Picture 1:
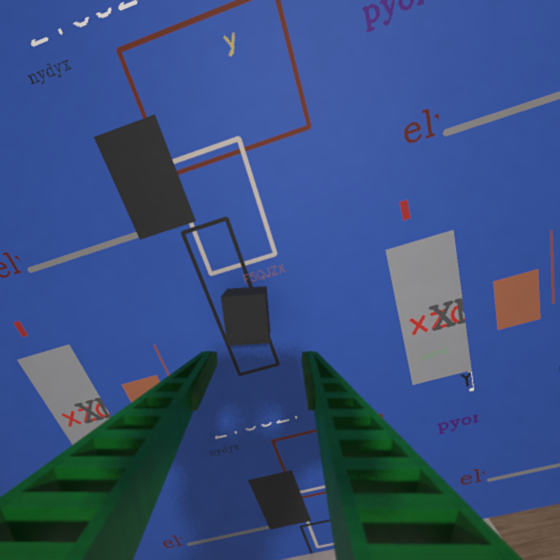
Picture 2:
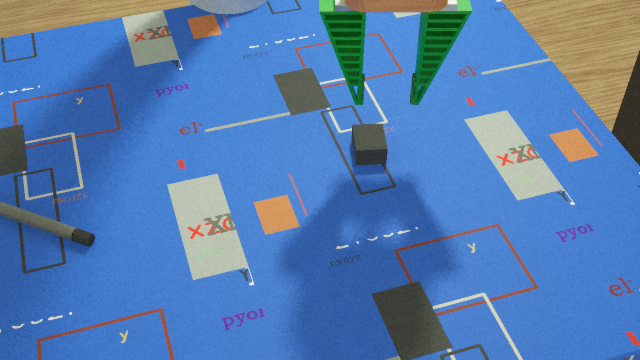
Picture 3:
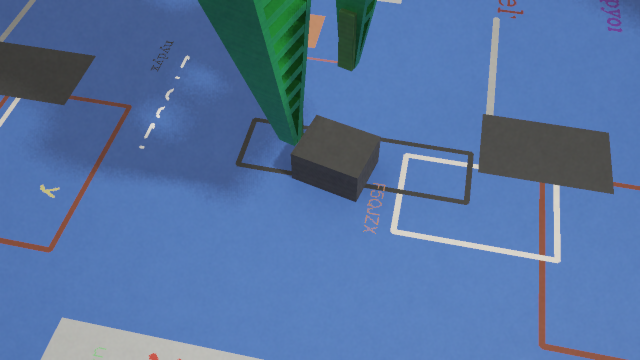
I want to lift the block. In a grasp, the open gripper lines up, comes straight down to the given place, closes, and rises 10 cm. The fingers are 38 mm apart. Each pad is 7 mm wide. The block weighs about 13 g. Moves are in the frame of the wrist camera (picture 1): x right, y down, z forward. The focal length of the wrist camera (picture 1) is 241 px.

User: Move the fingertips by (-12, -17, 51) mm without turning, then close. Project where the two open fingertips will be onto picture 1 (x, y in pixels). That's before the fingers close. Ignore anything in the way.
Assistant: (218, 307) and (276, 307)

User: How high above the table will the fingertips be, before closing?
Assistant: 2 mm

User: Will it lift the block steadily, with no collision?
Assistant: Yes.

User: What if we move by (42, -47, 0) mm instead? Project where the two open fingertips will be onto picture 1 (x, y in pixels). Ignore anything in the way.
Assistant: (310, 254) and (394, 253)

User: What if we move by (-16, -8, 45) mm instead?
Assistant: (210, 322) and (269, 322)

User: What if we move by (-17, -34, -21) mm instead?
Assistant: (155, 284) and (259, 284)

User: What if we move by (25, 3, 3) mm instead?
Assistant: (271, 362) and (354, 362)
